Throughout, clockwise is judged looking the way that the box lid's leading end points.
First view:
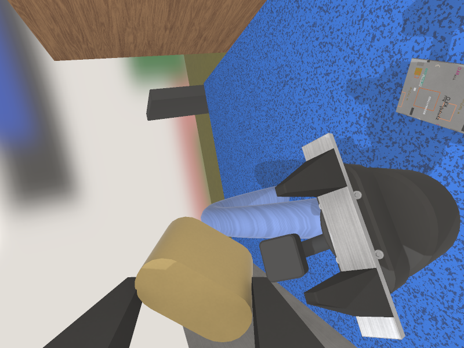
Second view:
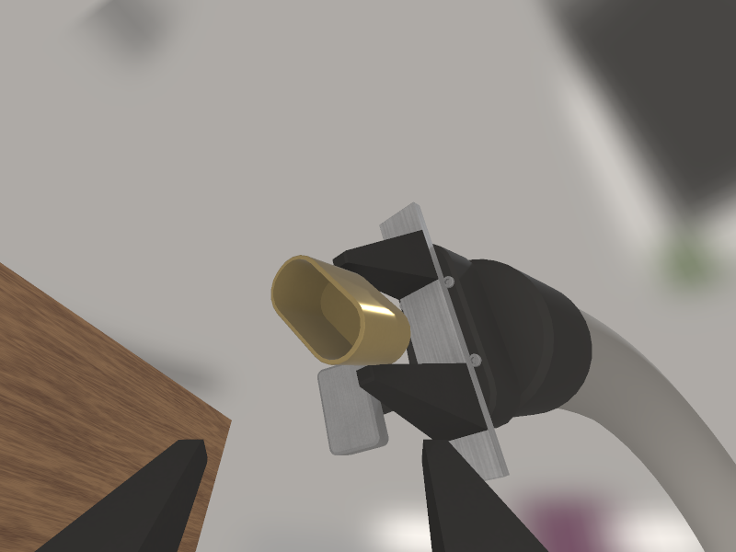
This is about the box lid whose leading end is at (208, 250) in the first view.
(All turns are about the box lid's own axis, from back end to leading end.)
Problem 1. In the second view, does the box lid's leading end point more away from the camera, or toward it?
toward
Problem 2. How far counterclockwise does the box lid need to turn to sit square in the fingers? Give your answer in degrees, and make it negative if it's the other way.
31
